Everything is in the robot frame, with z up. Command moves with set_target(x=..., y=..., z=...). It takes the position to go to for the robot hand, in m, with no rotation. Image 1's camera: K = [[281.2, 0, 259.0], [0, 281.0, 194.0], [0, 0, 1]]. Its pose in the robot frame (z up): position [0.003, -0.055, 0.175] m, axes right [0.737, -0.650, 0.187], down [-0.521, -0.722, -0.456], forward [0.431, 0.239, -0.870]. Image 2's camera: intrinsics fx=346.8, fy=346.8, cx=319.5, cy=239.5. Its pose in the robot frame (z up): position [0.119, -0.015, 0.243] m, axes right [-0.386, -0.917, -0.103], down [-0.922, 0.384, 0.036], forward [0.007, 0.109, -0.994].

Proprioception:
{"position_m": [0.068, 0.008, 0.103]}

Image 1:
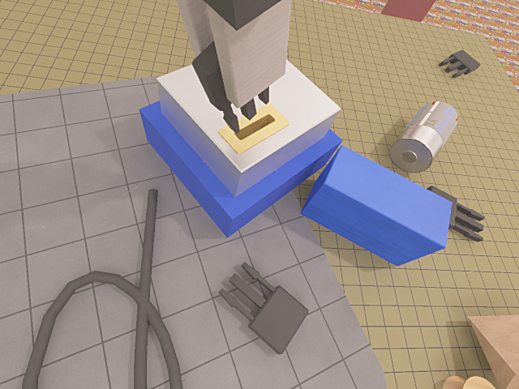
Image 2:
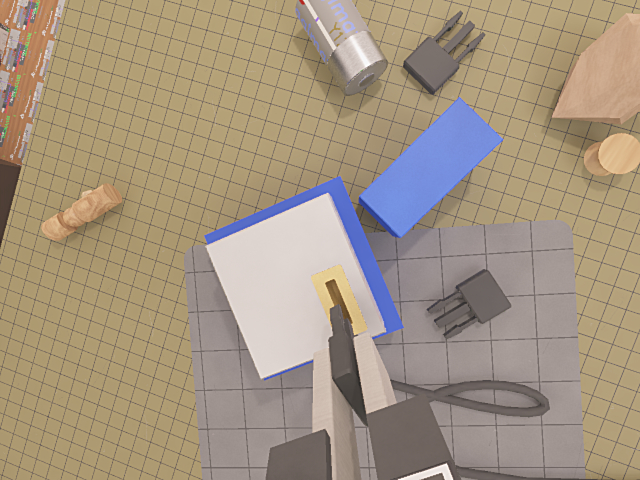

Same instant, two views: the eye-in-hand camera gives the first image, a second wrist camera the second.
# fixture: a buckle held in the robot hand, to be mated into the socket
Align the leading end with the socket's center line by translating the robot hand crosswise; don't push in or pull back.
set_target(x=0.076, y=0.009, z=0.103)
